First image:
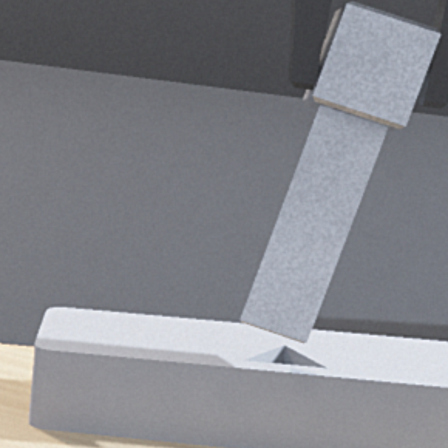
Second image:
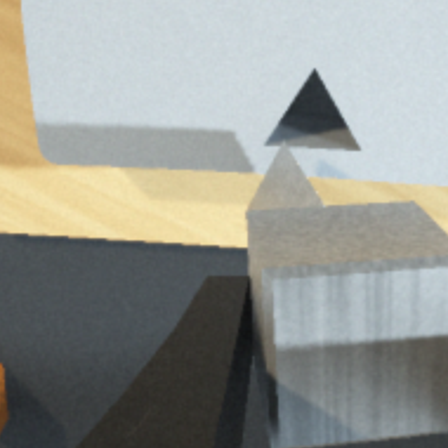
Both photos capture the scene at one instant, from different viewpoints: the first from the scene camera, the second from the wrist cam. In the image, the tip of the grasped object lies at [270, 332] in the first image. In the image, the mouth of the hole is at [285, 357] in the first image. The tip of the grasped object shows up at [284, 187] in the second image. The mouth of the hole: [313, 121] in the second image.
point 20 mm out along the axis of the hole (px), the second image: [302, 163]
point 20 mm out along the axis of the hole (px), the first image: [295, 279]
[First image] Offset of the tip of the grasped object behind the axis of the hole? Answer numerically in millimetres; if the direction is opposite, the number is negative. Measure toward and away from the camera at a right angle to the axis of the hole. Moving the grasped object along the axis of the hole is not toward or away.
-11
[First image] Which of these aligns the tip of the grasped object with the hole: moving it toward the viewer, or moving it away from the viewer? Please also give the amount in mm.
11 mm away
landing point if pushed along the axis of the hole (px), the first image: [266, 368]
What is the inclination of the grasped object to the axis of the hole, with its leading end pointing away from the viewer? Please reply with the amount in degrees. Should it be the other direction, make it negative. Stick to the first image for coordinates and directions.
-14
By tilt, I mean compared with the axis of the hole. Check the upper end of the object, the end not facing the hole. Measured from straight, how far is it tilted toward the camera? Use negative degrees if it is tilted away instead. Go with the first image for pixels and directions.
-14°
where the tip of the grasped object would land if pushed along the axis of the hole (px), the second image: [290, 167]
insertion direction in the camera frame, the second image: [0.08, -0.56, 0.82]
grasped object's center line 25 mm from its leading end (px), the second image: [301, 222]
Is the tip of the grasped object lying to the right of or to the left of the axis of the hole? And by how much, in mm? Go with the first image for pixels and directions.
4 mm left
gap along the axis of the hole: 9 mm
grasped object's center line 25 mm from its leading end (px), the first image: [307, 233]
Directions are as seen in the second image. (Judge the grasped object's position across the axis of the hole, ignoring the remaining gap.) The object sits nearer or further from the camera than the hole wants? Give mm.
Further, 11 mm.
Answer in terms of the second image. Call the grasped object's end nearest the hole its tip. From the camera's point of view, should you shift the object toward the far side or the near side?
The near side
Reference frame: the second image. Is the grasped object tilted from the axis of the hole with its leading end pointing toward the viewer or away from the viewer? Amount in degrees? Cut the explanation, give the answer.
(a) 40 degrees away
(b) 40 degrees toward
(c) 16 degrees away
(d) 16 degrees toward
c
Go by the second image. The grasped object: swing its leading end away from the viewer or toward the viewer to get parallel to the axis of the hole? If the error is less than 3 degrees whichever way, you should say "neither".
toward
